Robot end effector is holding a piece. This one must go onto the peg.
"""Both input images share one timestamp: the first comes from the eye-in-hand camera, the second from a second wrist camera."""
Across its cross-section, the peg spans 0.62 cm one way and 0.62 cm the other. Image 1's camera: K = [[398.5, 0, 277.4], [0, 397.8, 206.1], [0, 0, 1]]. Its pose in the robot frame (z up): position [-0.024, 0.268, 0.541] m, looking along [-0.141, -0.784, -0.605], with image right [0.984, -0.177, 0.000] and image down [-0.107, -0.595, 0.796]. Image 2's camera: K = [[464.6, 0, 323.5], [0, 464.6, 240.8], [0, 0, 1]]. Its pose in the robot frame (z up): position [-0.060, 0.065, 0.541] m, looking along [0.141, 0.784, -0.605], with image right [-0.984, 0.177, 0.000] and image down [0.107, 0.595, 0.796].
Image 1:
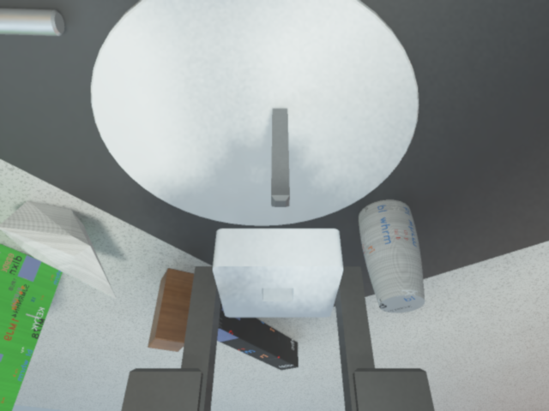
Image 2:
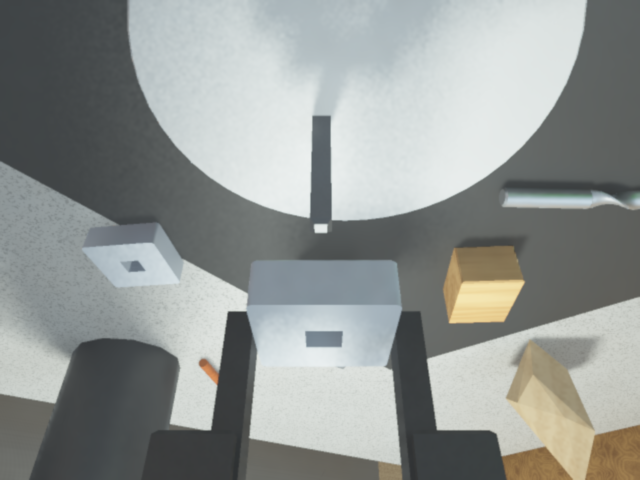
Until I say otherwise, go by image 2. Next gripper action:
Move the piece 0.9 mm to the near side. Then slide it straight on.
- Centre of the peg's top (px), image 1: [280, 204]
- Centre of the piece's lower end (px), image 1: [277, 259]
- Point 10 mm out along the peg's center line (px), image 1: [280, 228]
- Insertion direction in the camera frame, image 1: [0.00, -0.80, 0.60]
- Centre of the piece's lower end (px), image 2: [324, 297]
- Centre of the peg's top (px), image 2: [320, 228]
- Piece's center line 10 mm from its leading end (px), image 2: [323, 333]
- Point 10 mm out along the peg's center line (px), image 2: [320, 257]
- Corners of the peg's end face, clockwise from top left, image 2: [314, 224], [327, 224], [327, 232], [314, 232]
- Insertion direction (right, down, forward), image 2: [0.00, -0.80, 0.60]
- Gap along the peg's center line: 21.5 mm
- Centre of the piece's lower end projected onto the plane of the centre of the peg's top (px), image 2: [324, 230]
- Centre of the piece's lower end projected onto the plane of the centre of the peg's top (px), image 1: [277, 202]
